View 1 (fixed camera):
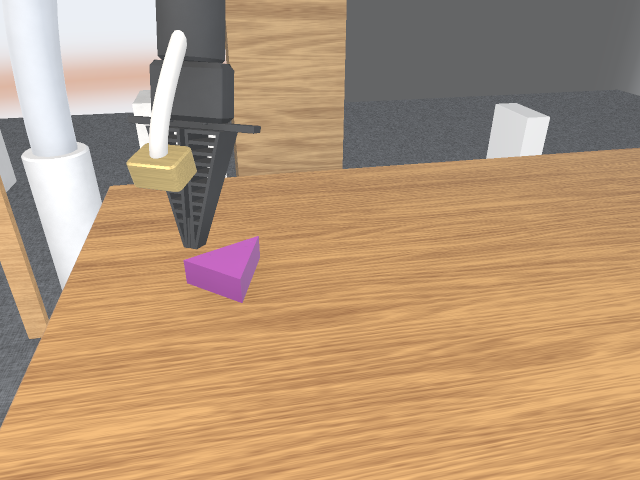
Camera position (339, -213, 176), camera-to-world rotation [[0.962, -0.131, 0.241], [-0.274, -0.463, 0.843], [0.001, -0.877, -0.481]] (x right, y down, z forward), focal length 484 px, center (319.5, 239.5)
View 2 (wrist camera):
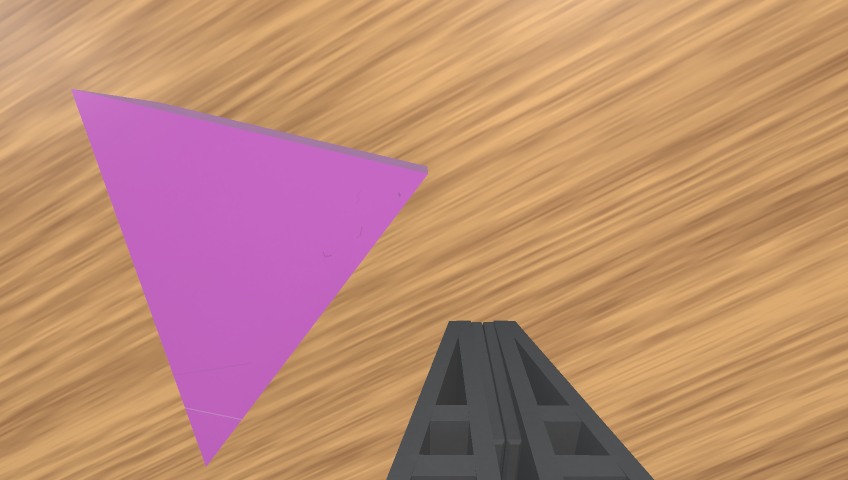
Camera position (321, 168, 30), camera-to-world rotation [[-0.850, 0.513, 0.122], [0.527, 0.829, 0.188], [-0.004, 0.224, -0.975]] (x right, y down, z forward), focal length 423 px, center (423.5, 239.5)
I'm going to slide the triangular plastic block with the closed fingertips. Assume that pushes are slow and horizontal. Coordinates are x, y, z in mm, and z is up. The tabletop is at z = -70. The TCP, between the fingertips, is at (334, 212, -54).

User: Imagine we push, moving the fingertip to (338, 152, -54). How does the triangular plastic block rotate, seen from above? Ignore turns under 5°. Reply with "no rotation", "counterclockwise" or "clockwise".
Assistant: counterclockwise

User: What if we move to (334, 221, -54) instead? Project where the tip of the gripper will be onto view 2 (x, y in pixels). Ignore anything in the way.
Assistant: (499, 384)
